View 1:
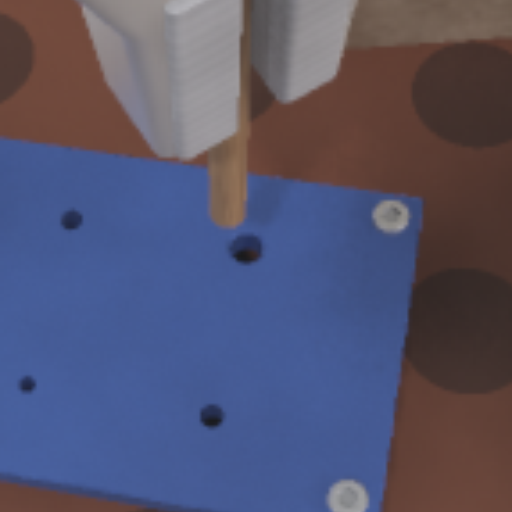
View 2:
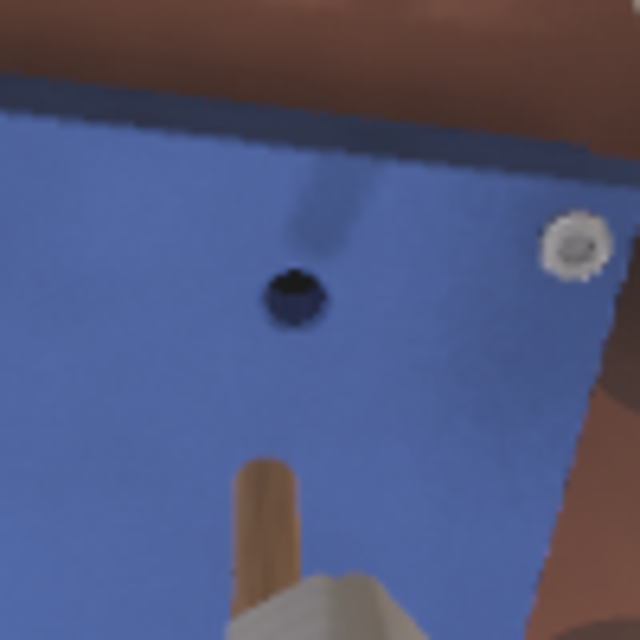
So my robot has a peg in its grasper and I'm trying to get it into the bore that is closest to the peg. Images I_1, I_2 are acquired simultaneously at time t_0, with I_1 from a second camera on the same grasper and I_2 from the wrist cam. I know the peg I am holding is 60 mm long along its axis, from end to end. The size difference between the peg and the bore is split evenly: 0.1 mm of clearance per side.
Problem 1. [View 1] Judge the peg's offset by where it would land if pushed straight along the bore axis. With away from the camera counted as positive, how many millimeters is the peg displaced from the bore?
-5.5 mm

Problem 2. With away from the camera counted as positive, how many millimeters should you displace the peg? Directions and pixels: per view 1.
5.5 mm

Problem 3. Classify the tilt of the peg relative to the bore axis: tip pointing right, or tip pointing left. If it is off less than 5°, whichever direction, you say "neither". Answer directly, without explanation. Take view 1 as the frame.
neither
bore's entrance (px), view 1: [246, 246]
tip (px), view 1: [227, 212]
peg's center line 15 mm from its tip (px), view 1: [227, 158]
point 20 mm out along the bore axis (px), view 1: [244, 188]
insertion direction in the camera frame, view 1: [0.04, 0.35, 0.94]
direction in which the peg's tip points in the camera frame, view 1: [0.01, 0.37, 0.93]
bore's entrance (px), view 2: [294, 300]
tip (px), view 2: [265, 484]
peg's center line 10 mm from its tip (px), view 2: [266, 550]
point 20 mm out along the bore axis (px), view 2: [292, 413]
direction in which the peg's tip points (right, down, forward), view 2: [0.02, -0.60, 0.80]
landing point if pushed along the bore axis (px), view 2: [270, 354]
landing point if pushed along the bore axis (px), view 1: [231, 275]

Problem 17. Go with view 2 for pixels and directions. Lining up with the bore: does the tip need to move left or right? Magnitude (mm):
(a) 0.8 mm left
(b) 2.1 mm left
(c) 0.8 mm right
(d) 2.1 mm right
d
